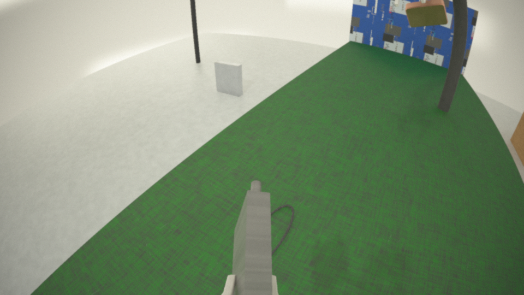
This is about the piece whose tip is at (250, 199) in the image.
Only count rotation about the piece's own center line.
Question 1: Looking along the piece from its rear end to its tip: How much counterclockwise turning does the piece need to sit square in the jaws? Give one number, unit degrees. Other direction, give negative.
13
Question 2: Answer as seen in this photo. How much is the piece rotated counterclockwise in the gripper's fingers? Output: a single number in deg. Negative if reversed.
-13
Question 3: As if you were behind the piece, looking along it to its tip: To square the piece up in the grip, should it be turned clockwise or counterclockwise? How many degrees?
Counterclockwise, 13 degrees
